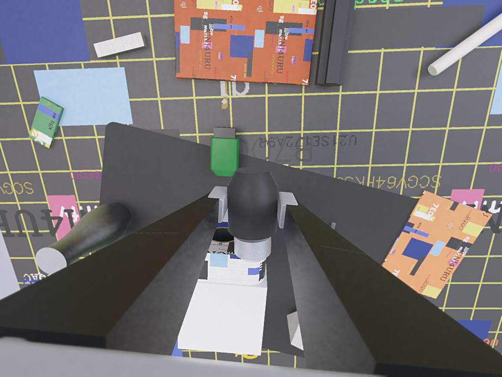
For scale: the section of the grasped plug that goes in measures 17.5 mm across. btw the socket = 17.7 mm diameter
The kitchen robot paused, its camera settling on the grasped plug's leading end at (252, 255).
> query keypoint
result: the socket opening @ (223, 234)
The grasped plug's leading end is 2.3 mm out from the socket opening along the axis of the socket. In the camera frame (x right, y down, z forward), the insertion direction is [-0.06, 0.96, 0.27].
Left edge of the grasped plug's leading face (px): (239, 255)
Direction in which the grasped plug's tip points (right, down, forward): [0.00, 0.96, 0.27]
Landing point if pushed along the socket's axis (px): (252, 259)
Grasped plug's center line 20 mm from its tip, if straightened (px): (255, 216)

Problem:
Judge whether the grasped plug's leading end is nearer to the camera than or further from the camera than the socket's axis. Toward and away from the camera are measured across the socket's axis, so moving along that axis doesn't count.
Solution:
Nearer

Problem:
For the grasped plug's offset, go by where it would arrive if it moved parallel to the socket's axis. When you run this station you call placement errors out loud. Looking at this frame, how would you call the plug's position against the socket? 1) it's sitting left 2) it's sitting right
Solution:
2

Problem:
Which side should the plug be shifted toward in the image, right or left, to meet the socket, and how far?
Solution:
Left, 15.9 mm

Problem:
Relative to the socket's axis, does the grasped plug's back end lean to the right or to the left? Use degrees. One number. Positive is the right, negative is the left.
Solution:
-4
